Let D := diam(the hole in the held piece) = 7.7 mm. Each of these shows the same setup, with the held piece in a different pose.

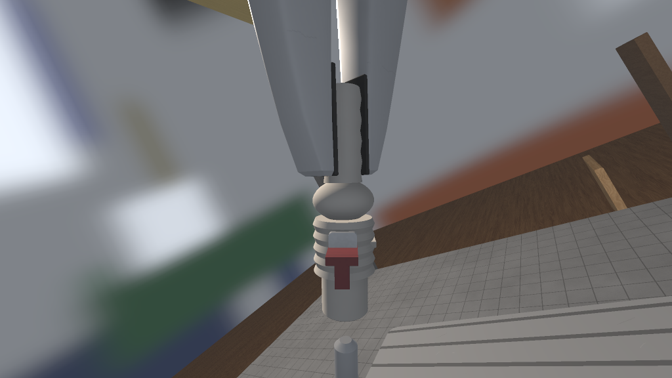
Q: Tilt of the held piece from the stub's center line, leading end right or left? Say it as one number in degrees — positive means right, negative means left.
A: 0
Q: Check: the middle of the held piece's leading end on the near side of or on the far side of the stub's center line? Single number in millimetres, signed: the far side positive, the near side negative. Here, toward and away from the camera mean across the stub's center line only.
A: 0.0
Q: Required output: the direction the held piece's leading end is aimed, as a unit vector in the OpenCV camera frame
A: [0.02, 1.00, 0.07]

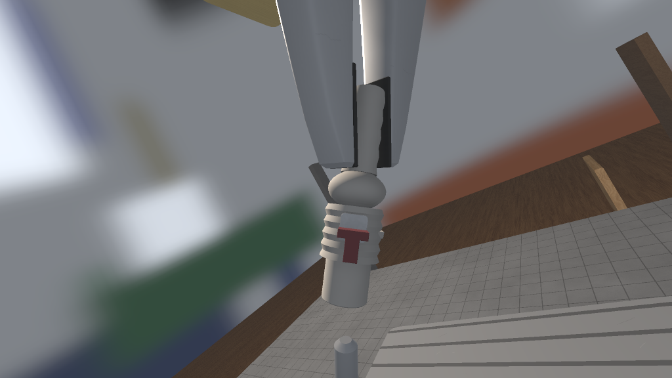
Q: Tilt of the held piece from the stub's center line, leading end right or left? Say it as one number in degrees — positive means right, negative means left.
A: -8
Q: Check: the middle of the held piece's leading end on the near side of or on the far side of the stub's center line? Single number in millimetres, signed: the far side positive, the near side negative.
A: -0.2
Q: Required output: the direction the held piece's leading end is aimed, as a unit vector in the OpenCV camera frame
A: [-0.12, 0.99, -0.08]

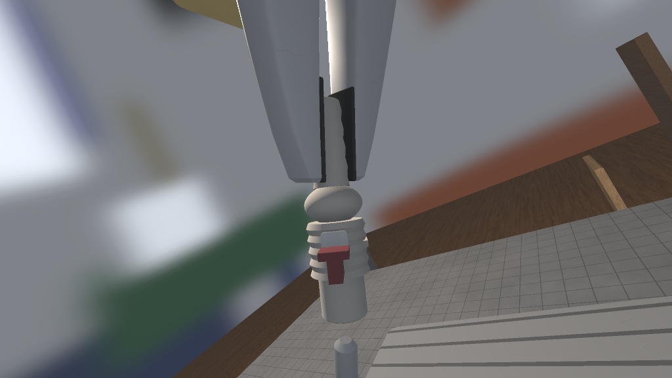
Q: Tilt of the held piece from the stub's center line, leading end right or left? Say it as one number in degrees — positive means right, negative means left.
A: +5
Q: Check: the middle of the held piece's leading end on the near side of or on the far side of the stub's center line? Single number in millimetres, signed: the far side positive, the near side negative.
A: 0.0
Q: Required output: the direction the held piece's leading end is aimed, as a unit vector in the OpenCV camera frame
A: [0.11, 0.99, -0.05]

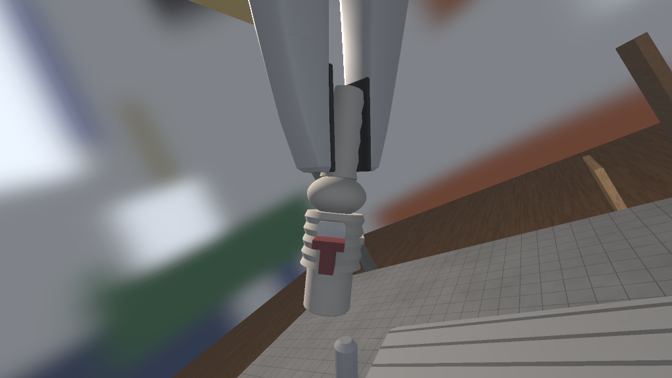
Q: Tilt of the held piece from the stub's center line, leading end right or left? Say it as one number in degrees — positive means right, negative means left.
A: -7
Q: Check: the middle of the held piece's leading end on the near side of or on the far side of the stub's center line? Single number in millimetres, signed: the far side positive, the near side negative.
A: -1.0
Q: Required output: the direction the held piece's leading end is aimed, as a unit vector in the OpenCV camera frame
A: [-0.09, 0.99, -0.04]

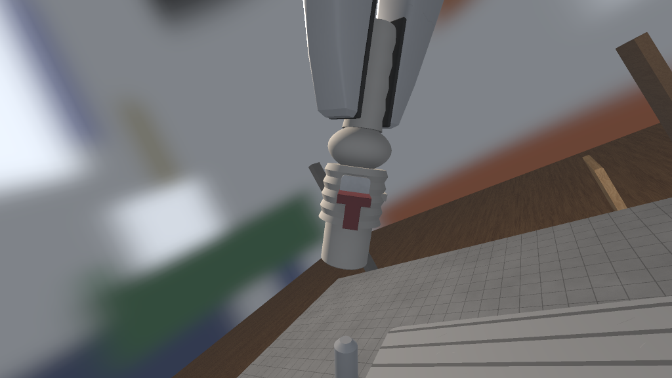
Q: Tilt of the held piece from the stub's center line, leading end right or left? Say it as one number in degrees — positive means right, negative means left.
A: -9
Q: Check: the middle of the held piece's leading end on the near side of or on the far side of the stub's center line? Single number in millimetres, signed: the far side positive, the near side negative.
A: 0.0
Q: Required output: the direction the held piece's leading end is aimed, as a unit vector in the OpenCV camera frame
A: [-0.13, 0.98, 0.12]

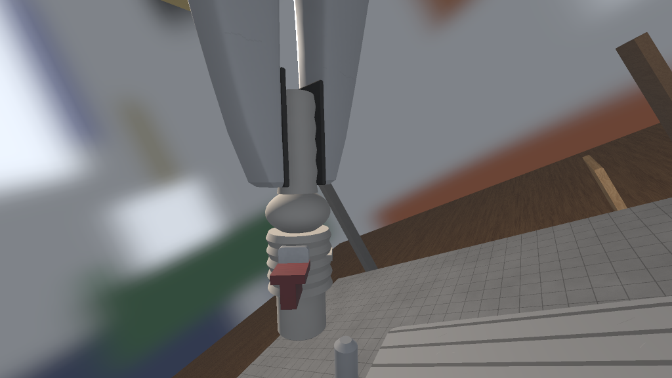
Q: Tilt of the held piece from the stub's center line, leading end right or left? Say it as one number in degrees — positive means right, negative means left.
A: 0
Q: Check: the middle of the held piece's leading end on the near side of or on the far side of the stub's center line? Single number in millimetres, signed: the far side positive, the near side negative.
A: -3.2
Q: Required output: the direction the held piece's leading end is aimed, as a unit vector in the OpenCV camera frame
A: [0.03, 1.00, 0.06]
